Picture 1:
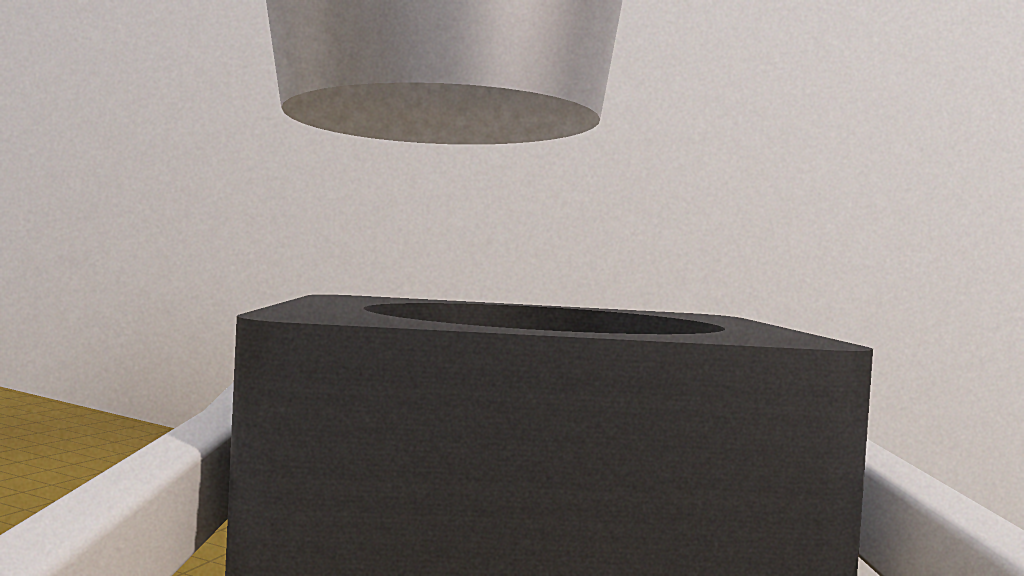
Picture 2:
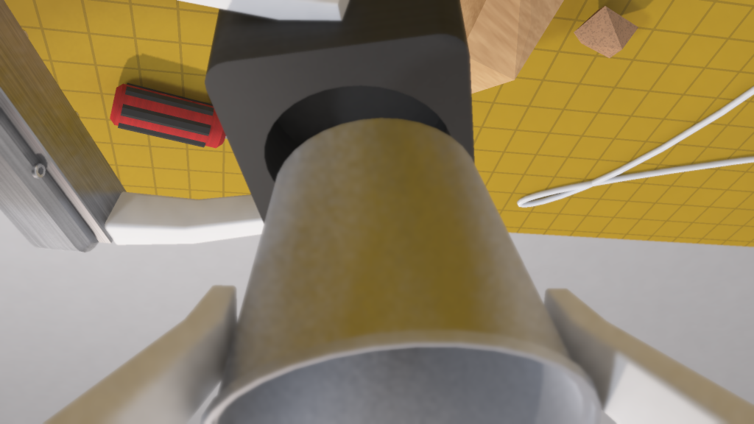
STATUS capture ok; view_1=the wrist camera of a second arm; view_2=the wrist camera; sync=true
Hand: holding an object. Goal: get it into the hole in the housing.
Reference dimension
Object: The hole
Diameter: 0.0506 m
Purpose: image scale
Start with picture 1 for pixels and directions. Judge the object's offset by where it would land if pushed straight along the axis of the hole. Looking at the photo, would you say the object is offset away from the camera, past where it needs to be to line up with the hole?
Yes

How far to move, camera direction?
5.7 mm toward the camera.

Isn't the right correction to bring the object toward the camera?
Yes

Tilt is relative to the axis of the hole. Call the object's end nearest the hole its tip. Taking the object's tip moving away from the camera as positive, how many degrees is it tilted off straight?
-2.7°

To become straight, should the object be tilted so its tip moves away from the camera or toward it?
It should be tilted so its tip moves away from the camera.

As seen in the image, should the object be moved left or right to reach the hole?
Right

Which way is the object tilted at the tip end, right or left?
Right

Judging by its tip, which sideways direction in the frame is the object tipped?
Right

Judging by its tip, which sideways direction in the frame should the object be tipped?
Left
